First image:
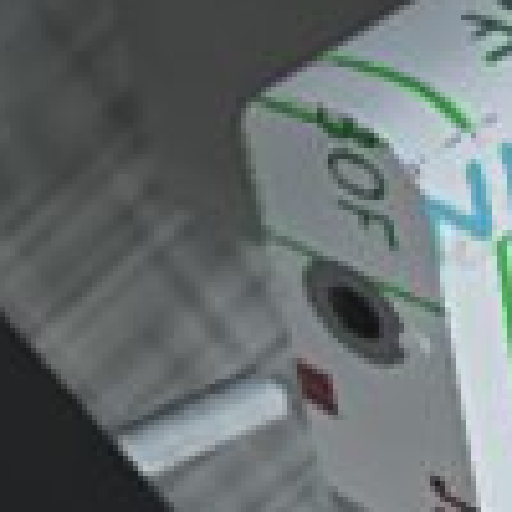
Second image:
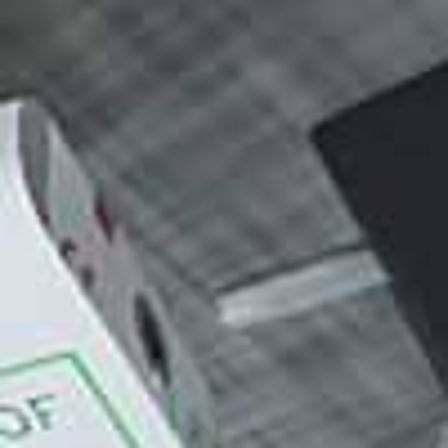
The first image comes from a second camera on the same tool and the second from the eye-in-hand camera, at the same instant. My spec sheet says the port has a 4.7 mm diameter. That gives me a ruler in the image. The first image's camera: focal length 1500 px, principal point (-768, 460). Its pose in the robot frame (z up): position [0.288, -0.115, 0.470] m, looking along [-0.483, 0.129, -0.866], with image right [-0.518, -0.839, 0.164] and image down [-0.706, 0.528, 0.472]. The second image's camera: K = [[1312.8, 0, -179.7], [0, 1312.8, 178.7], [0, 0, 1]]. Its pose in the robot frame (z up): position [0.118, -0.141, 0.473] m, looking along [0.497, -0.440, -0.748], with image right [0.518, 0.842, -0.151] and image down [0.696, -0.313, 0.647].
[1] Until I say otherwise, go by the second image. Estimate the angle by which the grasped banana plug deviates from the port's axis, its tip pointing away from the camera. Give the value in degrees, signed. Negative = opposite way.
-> -6
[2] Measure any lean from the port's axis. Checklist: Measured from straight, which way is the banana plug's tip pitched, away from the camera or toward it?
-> The tip is pitched 6° toward the camera.
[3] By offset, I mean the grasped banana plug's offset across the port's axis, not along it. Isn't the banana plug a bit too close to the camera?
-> Yes
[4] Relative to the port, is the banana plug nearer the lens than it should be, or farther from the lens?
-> Nearer
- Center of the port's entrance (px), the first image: (354, 311)
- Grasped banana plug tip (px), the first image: (275, 387)
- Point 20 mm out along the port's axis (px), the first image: (91, 463)
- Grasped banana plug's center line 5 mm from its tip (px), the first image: (204, 419)
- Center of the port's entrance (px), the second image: (152, 339)
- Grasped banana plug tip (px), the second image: (218, 312)
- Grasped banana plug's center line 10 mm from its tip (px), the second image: (330, 275)
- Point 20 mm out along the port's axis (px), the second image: (374, 278)
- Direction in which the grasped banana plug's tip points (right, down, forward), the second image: [-0.87, 0.36, 0.33]
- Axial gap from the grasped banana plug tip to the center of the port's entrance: 7 mm
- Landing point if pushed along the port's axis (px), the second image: (145, 332)
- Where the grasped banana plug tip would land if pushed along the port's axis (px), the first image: (366, 334)
